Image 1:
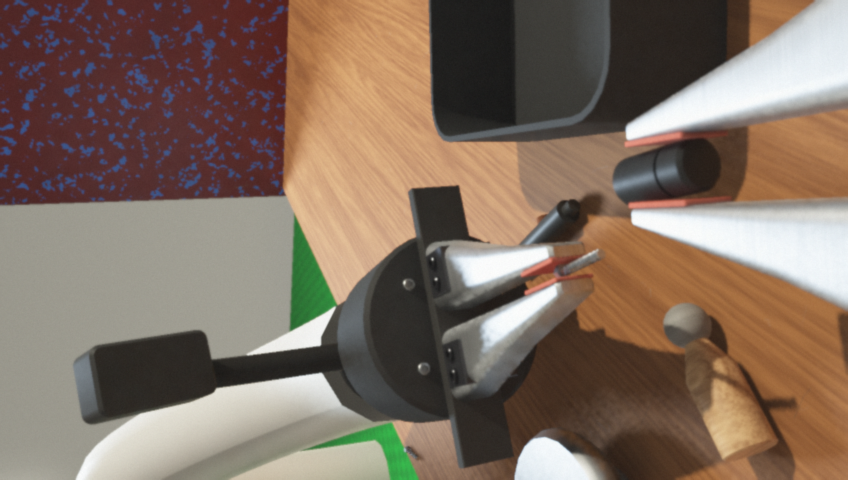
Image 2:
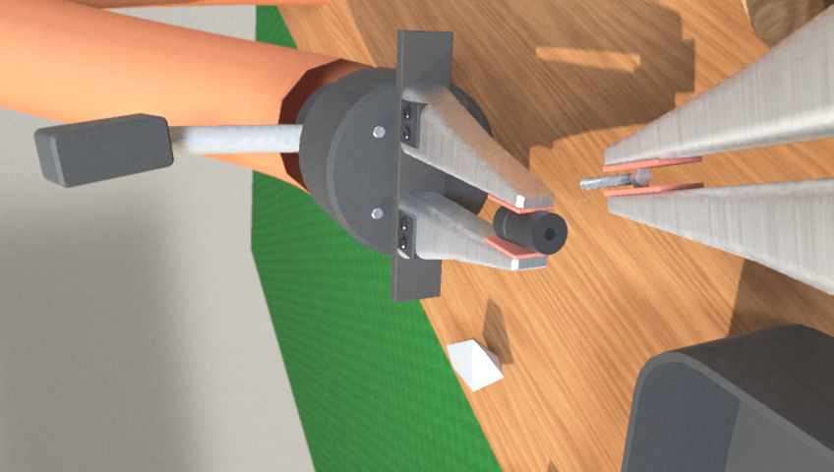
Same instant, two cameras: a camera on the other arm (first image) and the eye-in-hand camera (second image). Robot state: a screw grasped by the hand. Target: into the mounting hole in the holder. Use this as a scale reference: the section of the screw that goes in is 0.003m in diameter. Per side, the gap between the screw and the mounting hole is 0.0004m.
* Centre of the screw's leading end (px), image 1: [601, 253]
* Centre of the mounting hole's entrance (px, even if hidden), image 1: [633, 181]
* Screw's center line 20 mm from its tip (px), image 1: [565, 270]
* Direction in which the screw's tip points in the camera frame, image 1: [0.30, -0.27, -0.91]
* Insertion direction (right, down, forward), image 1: [0.35, -0.09, -0.93]
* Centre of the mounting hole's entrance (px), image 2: [550, 234]
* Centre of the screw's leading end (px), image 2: [584, 184]
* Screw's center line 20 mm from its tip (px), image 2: [636, 178]
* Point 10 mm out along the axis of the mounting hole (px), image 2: [570, 240]
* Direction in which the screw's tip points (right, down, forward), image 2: [-0.41, 0.00, 0.91]
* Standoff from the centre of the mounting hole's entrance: 16.5 mm
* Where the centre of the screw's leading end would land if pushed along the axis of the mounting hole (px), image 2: [549, 177]
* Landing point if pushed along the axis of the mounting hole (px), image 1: [639, 248]
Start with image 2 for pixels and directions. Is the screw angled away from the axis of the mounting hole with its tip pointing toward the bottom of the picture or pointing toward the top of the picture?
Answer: Down
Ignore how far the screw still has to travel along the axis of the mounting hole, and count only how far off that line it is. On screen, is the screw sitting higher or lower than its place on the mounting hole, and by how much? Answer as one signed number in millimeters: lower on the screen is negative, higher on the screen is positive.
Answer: +16.0 mm
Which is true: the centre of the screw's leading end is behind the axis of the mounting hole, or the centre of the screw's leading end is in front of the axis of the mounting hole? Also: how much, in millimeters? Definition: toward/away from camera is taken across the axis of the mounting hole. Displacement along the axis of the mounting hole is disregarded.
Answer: In front, 5.5 mm
